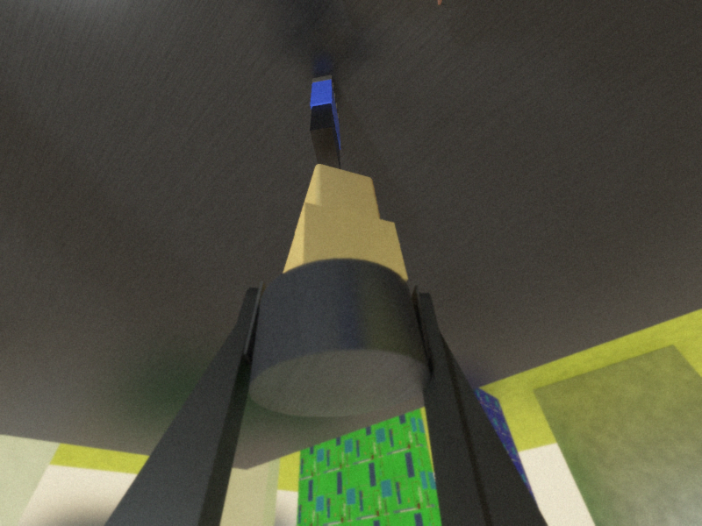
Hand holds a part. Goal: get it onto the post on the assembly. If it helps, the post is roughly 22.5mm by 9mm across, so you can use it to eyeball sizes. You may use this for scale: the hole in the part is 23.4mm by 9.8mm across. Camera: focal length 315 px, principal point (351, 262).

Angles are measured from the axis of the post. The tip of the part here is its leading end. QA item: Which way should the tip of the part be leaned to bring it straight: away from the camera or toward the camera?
The tip should be leaned 4° away from the camera.

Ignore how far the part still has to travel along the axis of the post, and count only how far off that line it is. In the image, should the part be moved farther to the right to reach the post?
No

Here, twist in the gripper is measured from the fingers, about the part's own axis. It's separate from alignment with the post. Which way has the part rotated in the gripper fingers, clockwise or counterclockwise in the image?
Clockwise

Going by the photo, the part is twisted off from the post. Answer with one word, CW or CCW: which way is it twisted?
CW

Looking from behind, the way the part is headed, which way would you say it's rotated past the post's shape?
Clockwise.

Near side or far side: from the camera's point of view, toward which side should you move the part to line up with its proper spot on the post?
Near side
